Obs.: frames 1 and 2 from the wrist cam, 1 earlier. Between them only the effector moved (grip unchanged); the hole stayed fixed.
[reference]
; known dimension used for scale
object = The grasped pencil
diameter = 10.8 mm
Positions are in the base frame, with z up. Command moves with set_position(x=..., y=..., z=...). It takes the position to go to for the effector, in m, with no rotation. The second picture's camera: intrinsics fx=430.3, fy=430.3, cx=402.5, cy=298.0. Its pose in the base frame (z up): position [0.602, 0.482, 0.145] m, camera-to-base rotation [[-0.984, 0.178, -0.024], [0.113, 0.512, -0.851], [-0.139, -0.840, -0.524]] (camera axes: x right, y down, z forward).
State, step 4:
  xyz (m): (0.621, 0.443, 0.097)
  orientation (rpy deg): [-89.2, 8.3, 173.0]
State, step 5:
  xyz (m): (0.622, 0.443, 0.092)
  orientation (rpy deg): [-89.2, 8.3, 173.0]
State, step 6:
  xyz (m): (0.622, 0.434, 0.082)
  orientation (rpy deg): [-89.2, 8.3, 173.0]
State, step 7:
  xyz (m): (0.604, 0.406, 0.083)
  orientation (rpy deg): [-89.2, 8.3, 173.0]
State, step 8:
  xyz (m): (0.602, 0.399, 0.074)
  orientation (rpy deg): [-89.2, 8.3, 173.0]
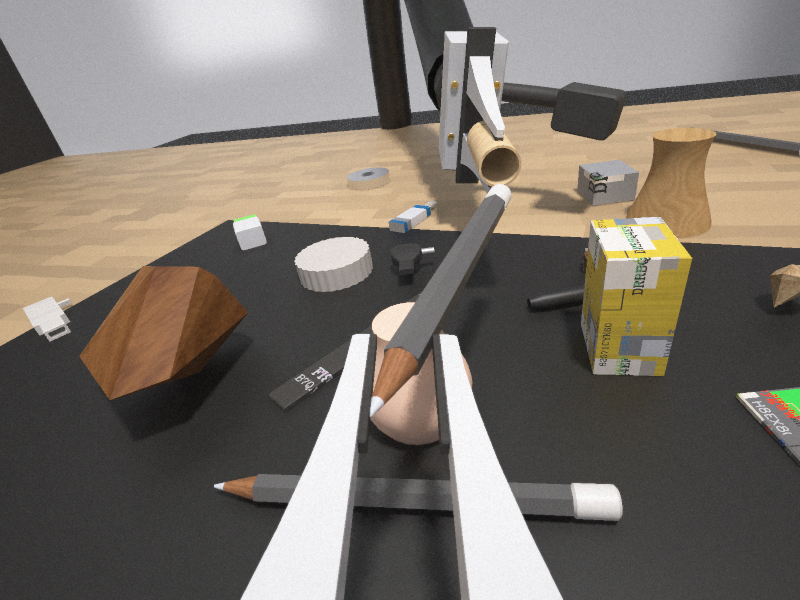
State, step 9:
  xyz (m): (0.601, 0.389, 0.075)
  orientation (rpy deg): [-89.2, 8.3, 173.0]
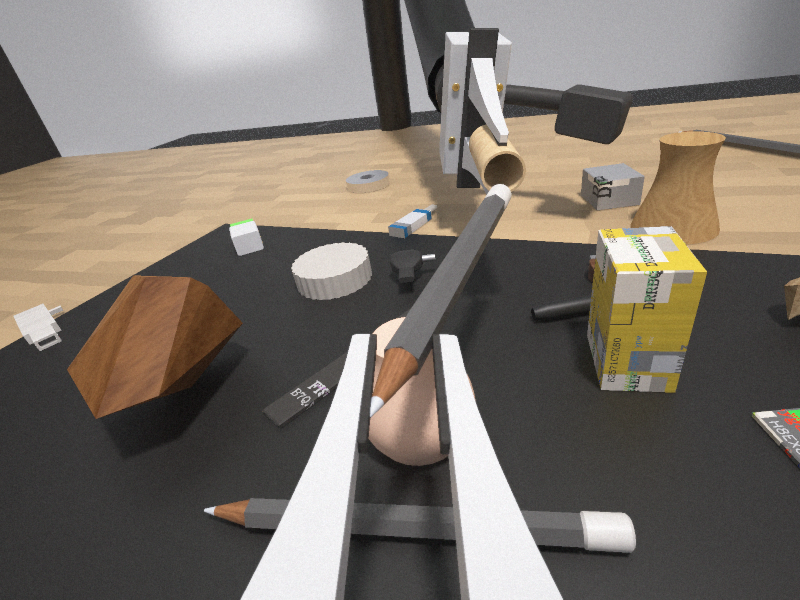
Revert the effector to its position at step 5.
set_position(x=0.622, y=0.443, z=0.092)
